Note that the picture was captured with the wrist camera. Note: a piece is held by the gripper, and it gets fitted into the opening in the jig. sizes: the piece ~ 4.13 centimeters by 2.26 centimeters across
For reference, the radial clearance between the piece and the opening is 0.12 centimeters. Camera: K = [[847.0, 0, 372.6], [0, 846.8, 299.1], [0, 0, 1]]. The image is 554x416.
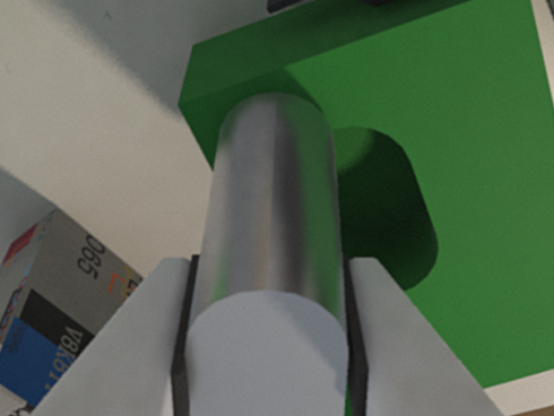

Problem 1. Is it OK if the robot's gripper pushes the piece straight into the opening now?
Not yet. Twist the piece 23 deg counterclockwise, as seen from its rear end. Move the piece 18.6 mm right and 9.4 mm away from the camera. Then guide it straight in.
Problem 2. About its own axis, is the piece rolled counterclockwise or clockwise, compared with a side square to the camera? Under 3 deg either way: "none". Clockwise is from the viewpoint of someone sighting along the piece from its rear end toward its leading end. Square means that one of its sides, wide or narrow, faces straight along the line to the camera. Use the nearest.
none
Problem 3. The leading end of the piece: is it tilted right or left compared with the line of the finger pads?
Right
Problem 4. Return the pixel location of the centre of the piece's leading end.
(276, 187)
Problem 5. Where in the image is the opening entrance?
(367, 217)
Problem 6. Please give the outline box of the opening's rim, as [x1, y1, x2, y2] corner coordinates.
[292, 127, 438, 296]
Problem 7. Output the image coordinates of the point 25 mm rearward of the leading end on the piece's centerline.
(273, 259)
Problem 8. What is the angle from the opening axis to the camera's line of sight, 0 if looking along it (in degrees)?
33
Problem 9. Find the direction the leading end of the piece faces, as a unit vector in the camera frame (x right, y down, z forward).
[-0.07, -0.62, 0.78]
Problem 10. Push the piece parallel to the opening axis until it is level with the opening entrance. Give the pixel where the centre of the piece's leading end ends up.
(277, 182)
